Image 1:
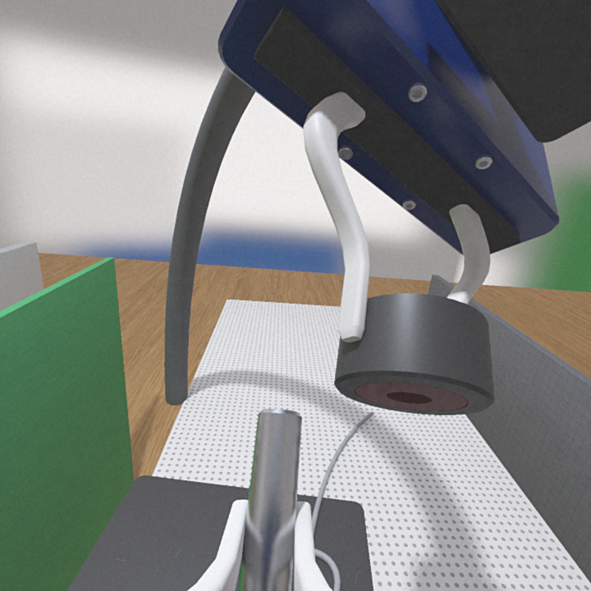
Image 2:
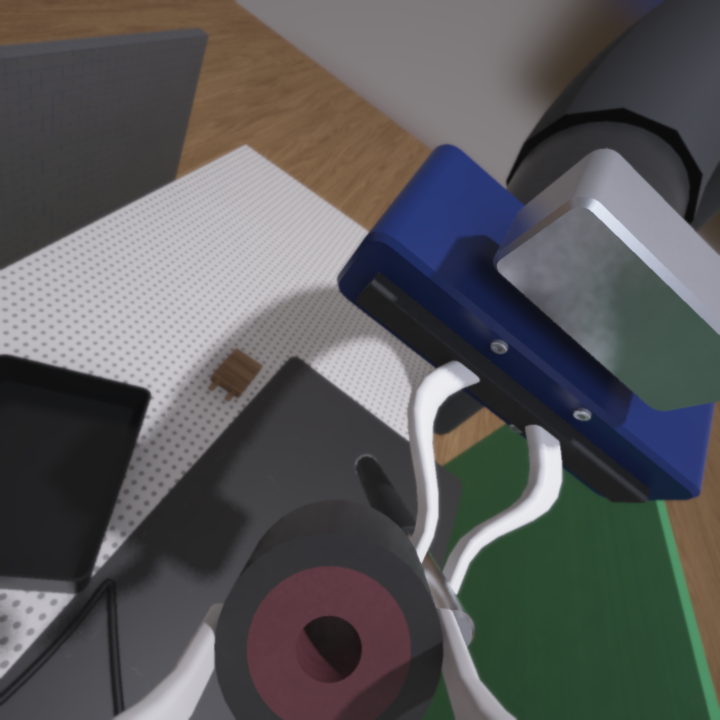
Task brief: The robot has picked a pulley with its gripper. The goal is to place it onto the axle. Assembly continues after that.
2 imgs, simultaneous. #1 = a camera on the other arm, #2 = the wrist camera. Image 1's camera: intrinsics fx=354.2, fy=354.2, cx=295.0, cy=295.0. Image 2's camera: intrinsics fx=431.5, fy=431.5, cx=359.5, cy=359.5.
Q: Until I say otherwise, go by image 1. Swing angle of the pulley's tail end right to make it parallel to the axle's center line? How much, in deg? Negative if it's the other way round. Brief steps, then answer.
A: Leading end at [408, 398]
10 mm back along its center line: [409, 356]
If it were straight, that would be at [406, 355]
The difference has a component of 3.8 px right
At about 4.3 px/mm, that's 3.8 / 4.3 = 0.9 mm
Its tail end leans asin(0.9 / 10) = 5° that way, so its leading end points left
Answer: -5
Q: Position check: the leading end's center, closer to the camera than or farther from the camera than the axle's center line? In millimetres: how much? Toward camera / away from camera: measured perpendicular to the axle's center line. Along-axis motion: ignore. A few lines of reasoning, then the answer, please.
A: Image 1: leading end at [408, 398], axle at [280, 411]
Image 2: leading end at [335, 589], axle at [454, 634]
Let g be the gap along the axis, d the offset away from image 1's camera, and s the offset to the right in image 1
s ≈ 27.9 mm
In image 1 it looks 5.3 mm out along the axis: 0.99 g - 0.11 d + 0.02 s = 5.3
In image 2 it looks -16.2 mm across the axis (right is positive): -0.96 d - 0.3 s = -16.2
Solving: g = 5.7 mm, d = 8.2 mm
Answer: 8.2 mm farther
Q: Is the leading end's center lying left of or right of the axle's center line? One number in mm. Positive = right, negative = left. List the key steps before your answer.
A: Leading end at [408, 398], axle at [280, 411]
Gap along the axis ≈ 5.7 mm
Pushed straight on, it lands at [410, 424]
Its miss has a component of 129.8 px right
Scale that way ≈ 4.65 px/mm
Offset = 129.8 / 4.65 = 27.9 mm
Answer: 27.9
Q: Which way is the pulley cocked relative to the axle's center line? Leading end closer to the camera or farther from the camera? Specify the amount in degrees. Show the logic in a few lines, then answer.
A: Leading end at [408, 398]
10 mm back along its center line: [409, 356]
If it were straight, that would be at [406, 355]
The difference has a component of 0.8 px farther from the camera
At about 1.29 px/mm, that's 0.8 / 1.29 = 0.6 mm
Its tail end leans asin(0.6 / 10) = 3° that way, so its leading end points closer to the camera
Answer: 3 degrees closer
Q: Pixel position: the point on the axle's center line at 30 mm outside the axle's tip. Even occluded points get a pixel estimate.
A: [292, 285]
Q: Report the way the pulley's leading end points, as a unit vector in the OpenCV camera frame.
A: [-0.17, 0.87, -0.45]
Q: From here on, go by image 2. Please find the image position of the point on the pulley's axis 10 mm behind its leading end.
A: [332, 619]
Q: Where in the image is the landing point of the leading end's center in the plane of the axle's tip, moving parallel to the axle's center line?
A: [333, 574]
